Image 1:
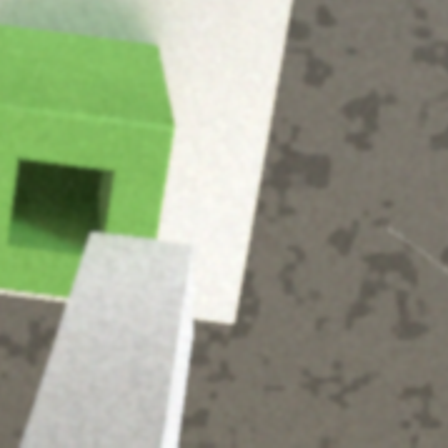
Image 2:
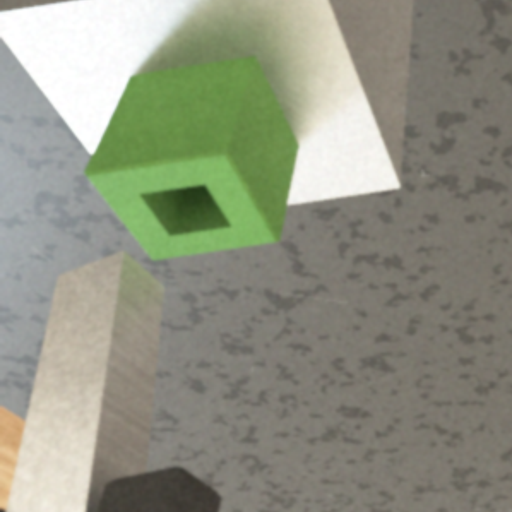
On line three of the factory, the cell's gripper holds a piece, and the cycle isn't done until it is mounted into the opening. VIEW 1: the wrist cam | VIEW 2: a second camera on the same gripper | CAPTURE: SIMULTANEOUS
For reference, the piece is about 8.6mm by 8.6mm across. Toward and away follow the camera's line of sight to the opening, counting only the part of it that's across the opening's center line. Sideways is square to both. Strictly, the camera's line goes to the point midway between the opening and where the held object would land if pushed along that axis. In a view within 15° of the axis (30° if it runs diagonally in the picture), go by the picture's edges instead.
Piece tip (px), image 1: x=141, y=284
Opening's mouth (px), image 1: x=60, y=208
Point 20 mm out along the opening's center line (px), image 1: x=59, y=343
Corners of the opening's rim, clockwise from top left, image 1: x=18, y=158, x=115, y=170, x=101, y=258, x=6, y=245
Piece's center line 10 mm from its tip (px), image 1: x=125, y=354
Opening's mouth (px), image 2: x=186, y=211
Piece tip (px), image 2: x=113, y=280
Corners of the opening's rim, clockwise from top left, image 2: x=138, y=194, x=205, y=184, x=232, y=226, x=169, y=236
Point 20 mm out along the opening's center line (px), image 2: x=145, y=338
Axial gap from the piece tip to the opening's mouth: 10.5 mm
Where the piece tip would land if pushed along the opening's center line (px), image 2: x=137, y=217
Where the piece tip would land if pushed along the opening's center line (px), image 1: x=133, y=219

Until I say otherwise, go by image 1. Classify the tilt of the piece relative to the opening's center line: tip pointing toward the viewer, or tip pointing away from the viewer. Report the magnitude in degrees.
2° away

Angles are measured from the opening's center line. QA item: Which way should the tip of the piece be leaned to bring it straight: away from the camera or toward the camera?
The tip should be leaned 2° toward the camera.

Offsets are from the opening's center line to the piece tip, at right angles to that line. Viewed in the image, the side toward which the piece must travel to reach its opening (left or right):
Left

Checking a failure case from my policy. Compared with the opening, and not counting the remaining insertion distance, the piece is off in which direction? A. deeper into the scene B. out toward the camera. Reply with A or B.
A

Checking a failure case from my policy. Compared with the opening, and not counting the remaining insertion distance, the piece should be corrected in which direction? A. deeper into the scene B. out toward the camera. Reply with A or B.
B

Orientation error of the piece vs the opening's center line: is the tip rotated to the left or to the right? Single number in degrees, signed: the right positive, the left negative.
11

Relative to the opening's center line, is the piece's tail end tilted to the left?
Yes

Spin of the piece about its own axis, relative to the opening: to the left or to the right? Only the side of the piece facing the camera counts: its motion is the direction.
Left

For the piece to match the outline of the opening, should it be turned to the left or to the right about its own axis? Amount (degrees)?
7° right

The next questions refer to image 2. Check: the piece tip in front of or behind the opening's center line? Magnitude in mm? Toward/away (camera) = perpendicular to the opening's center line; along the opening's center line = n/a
4.0 mm behind
